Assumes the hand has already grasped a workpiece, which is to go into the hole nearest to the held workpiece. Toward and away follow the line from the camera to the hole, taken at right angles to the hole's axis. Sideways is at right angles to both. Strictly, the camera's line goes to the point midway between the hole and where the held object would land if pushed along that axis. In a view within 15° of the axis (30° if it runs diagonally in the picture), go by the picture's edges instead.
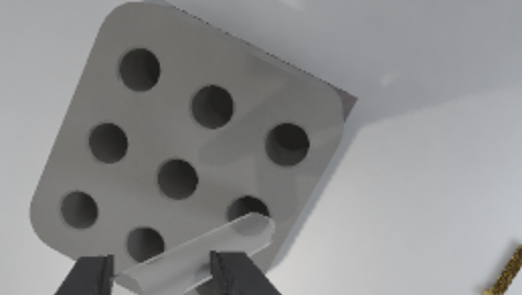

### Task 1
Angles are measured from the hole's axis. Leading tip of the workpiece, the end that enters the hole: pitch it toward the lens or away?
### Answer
Away
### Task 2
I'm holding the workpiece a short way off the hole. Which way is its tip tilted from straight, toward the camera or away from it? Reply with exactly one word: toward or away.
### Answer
toward
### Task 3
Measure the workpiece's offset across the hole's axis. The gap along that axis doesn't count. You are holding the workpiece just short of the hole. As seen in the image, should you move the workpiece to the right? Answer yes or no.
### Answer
No
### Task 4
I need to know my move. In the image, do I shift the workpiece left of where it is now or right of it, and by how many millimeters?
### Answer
Left of it, 6 mm
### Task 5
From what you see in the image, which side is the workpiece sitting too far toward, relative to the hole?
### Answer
The right
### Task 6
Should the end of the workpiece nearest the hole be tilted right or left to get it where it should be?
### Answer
left
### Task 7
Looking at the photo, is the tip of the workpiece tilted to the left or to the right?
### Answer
To the right.
